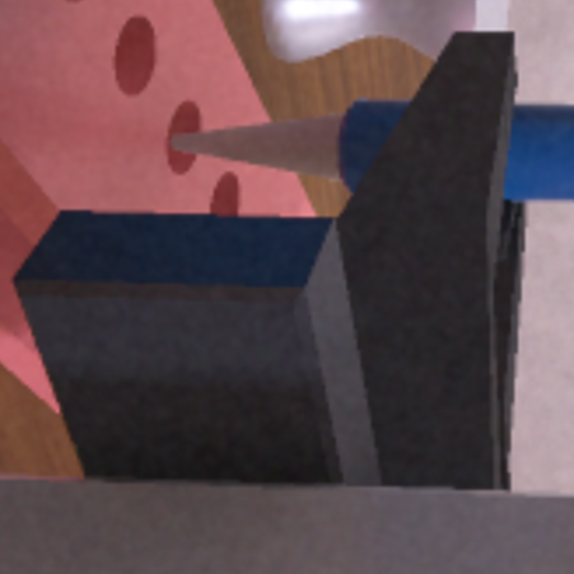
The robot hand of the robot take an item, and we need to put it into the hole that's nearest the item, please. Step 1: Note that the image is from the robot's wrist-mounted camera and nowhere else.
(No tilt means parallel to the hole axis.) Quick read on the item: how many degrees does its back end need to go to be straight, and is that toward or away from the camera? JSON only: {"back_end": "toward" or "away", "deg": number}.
{"back_end": "toward", "deg": 2}
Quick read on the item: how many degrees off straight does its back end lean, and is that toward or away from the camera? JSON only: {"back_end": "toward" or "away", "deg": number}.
{"back_end": "away", "deg": 2}
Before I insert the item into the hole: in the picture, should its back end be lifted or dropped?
Dropped
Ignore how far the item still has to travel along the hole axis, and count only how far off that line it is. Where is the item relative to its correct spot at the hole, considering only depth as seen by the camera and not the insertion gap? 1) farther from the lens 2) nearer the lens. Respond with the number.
2
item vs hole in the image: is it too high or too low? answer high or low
low
